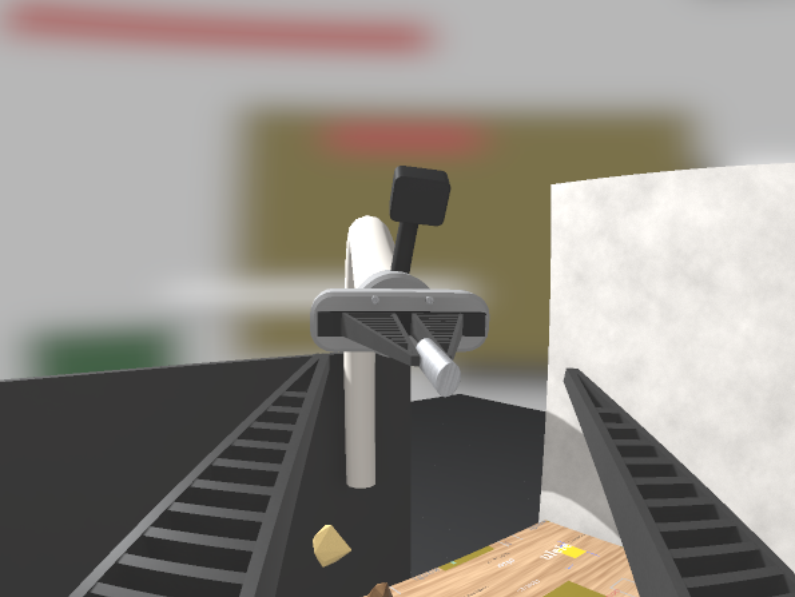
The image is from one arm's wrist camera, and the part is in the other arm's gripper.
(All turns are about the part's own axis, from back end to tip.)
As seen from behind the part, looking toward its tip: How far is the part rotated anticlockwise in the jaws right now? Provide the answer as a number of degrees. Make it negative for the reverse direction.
14
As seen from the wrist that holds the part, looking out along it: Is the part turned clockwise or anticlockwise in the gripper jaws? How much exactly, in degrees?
anticlockwise, 14°
